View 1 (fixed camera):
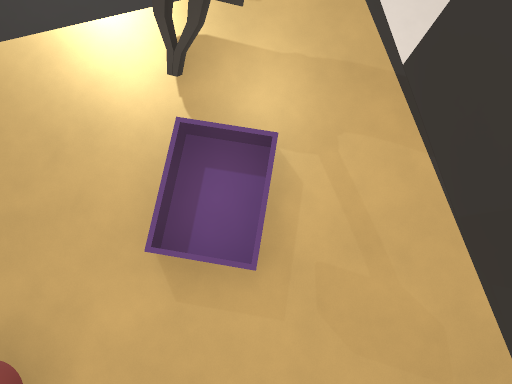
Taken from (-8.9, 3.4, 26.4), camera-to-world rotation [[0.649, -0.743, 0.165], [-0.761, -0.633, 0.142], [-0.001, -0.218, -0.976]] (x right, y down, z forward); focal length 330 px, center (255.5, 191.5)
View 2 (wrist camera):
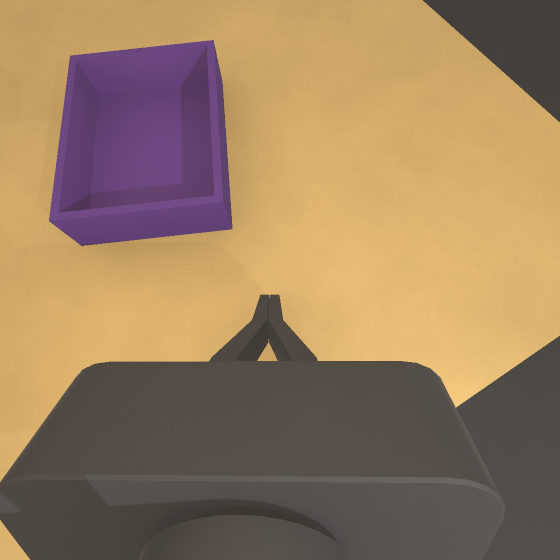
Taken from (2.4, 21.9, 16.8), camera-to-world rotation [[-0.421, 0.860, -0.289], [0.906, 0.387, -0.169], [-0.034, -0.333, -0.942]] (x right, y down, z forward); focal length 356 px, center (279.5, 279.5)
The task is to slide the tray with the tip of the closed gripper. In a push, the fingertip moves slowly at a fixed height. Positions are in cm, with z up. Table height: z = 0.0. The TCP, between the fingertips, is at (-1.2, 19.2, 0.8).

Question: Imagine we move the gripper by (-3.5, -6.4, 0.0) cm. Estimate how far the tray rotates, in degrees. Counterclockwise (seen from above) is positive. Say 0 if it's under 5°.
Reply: 0

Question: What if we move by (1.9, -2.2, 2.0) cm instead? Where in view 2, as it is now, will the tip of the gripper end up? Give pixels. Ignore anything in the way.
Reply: (200, 312)

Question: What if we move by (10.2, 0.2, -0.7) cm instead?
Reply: (167, 535)

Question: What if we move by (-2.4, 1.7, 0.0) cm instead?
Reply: (323, 275)

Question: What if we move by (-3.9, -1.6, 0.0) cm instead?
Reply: (275, 225)
